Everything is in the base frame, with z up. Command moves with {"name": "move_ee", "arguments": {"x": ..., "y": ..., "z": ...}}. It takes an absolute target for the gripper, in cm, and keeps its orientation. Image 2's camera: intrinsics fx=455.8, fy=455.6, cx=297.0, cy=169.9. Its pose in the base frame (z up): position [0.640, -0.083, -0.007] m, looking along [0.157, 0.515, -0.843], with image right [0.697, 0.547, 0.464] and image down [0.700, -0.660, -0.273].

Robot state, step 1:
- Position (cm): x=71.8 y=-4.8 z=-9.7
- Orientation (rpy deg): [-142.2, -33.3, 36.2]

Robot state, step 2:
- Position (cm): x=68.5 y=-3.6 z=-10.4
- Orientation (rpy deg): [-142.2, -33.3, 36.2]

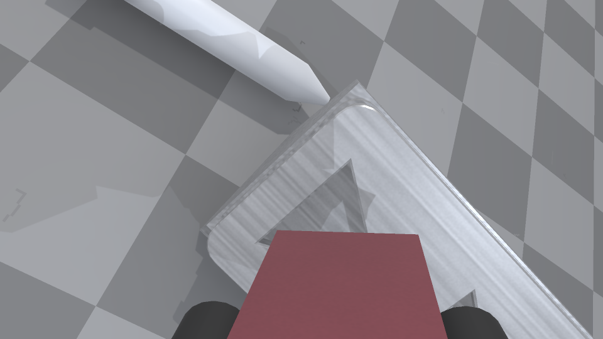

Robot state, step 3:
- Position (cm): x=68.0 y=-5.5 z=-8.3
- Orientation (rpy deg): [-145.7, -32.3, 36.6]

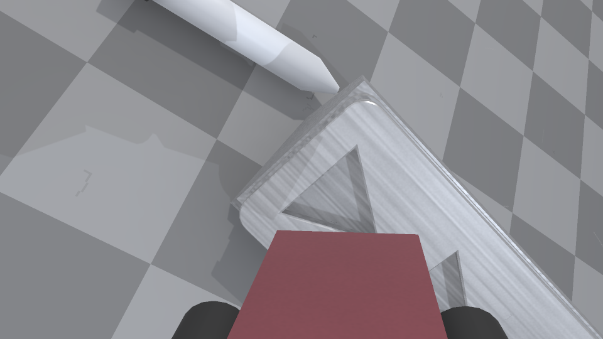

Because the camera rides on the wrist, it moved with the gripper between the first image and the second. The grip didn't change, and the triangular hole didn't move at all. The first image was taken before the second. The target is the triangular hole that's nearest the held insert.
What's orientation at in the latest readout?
[-145.7, -32.3, 36.6]
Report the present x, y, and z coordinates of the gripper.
x=68.0 y=-5.5 z=-8.3
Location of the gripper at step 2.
x=68.5 y=-3.6 z=-10.4
